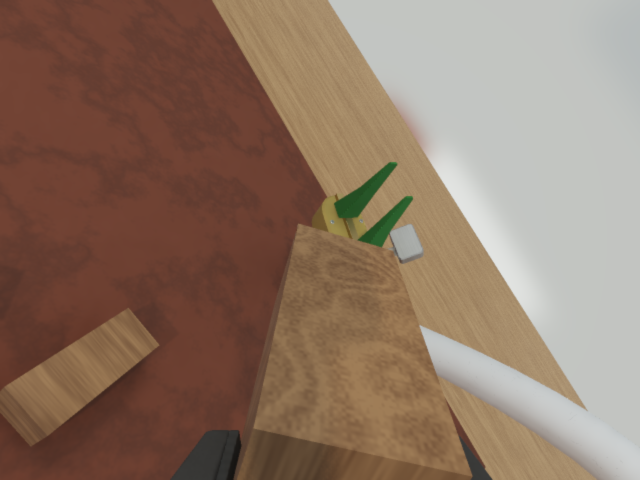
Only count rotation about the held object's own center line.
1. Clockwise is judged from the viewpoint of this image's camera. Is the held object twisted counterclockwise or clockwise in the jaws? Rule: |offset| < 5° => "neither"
Clockwise
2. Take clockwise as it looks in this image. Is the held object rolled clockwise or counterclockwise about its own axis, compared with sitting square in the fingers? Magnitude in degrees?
Clockwise, 17.0°
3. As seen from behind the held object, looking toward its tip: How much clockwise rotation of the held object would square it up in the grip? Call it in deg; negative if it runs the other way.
-17.0
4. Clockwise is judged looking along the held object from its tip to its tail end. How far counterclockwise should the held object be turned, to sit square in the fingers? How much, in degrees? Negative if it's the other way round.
-17.0
